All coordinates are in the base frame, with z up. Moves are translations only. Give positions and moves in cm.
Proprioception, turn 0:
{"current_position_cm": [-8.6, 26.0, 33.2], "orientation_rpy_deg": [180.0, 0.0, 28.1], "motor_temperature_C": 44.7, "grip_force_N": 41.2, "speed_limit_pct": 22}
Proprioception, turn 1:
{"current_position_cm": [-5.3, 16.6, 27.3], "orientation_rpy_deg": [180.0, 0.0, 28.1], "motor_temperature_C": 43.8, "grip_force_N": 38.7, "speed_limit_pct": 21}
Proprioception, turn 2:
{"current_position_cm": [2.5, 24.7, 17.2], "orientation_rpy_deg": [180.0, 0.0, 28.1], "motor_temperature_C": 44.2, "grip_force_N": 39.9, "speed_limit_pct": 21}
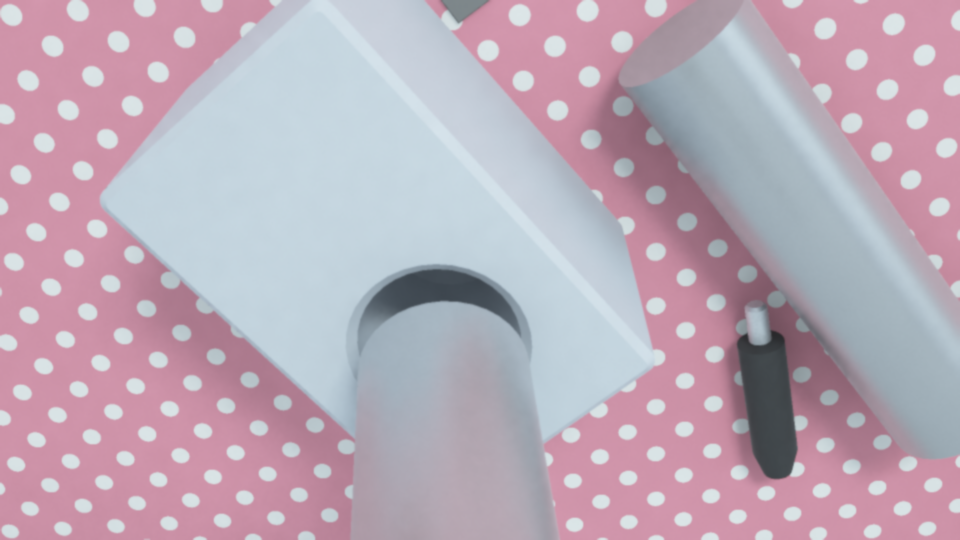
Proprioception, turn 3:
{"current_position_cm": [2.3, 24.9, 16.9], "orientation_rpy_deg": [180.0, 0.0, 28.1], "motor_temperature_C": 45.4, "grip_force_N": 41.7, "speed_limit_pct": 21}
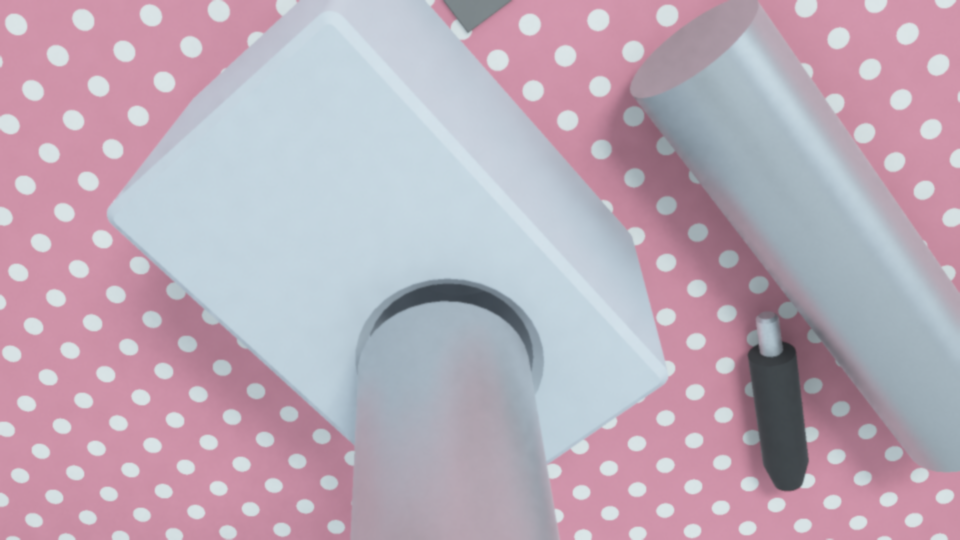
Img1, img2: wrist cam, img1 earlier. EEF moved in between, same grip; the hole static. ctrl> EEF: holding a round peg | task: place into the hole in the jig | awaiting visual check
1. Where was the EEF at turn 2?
[2.5, 24.7, 17.2]

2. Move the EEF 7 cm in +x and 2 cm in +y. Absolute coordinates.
[9.3, 26.9, 16.9]
